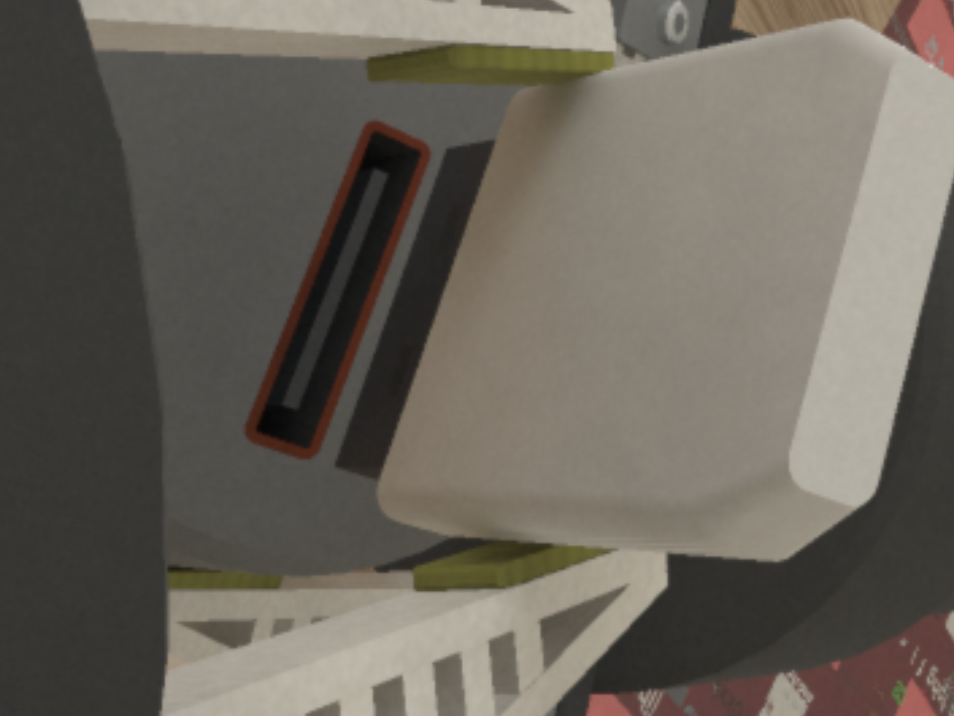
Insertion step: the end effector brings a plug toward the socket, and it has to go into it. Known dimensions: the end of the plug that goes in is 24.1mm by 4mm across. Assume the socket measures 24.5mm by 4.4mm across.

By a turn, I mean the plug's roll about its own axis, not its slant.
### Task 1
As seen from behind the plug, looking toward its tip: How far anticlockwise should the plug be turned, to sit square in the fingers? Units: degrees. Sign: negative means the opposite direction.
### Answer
26
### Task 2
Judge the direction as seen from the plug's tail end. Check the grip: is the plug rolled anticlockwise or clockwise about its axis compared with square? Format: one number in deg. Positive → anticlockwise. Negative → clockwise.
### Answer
-26
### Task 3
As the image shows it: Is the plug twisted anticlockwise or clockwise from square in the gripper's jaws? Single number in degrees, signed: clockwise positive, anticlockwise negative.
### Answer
26
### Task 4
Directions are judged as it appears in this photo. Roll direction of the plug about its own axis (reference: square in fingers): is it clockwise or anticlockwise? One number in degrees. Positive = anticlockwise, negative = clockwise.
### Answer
-26
